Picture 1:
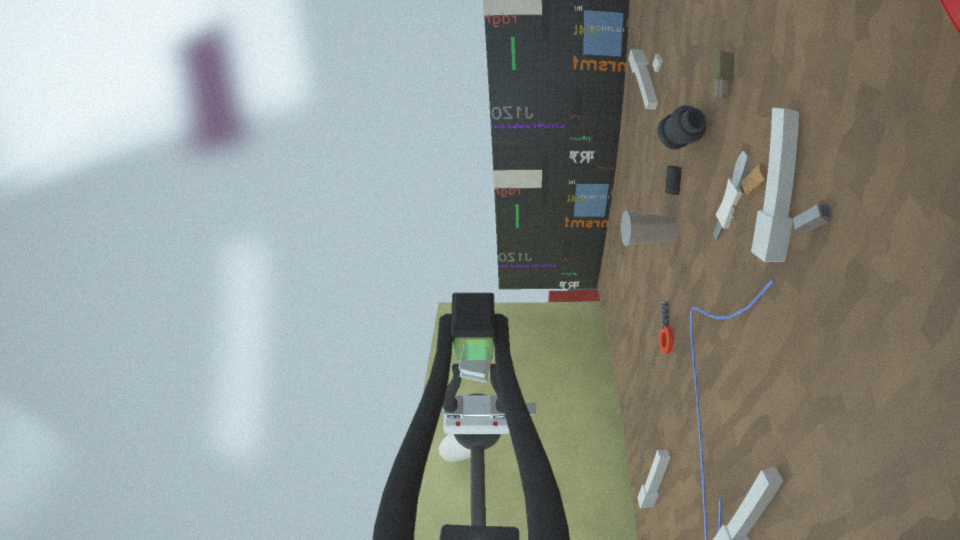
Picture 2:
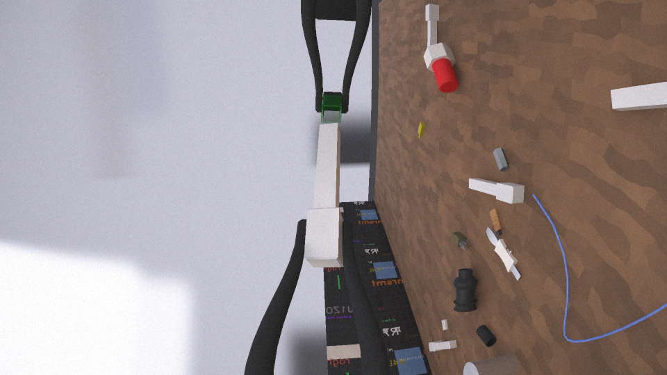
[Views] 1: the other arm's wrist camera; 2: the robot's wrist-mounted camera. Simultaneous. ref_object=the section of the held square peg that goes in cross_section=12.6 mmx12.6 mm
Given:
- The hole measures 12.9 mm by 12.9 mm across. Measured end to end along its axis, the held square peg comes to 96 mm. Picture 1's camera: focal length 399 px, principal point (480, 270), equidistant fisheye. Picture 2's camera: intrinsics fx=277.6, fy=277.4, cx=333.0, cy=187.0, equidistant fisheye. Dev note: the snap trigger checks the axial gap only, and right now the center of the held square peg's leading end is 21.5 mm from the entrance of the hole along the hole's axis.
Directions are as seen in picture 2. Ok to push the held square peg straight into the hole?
No. Swing the held square peg's back end 18 degrees toward the viewer, pivoting on its tip. Twist it 12 degrees clockwise, as seen from its back end. Move the held square peg 0.15 cm toward the viewer. Then slide it straight in.
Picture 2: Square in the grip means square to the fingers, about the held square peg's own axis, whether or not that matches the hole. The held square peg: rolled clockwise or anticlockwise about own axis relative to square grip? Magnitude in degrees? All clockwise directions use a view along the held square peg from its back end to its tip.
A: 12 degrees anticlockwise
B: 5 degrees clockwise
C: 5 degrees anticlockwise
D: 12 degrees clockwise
A
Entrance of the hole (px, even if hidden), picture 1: (474, 343)
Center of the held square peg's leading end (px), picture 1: (474, 358)
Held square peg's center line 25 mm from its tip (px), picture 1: (475, 361)
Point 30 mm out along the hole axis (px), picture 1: (474, 367)
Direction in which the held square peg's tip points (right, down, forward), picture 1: [0.00, -0.29, -0.96]
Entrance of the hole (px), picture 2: (331, 114)
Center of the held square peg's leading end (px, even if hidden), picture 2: (330, 129)
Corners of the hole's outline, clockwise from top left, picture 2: (323, 106), (340, 107), (339, 121), (322, 121)
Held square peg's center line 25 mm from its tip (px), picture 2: (328, 157)
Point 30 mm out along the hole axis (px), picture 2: (330, 133)
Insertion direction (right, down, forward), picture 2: [0.02, -0.66, 0.75]
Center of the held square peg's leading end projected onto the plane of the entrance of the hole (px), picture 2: (331, 116)
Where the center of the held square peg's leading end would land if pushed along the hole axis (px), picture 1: (473, 339)
